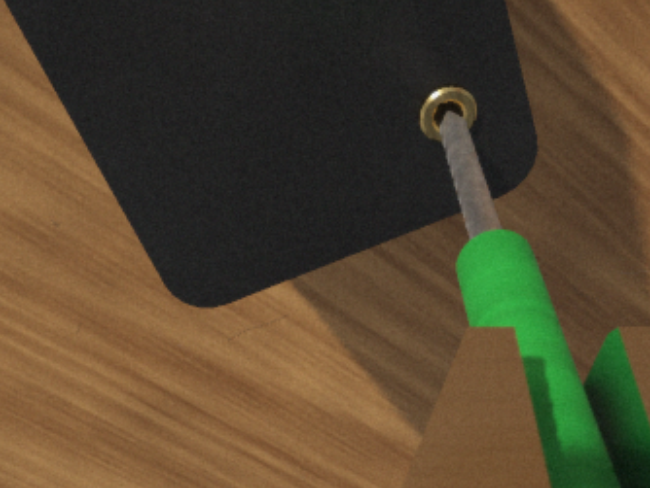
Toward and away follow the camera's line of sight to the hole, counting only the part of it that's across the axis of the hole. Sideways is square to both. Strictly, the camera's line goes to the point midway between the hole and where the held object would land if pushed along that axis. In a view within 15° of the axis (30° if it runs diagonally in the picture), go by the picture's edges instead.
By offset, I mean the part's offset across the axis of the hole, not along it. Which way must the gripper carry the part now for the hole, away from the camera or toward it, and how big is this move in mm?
Away from the camera, 1.0 mm.
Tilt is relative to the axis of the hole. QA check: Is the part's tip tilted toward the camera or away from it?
The tip is tilted 4° away from the camera.
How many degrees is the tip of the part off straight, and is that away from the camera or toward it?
4°, away from the camera
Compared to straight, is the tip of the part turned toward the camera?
No
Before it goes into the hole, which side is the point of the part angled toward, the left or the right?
It's angled toward the right.
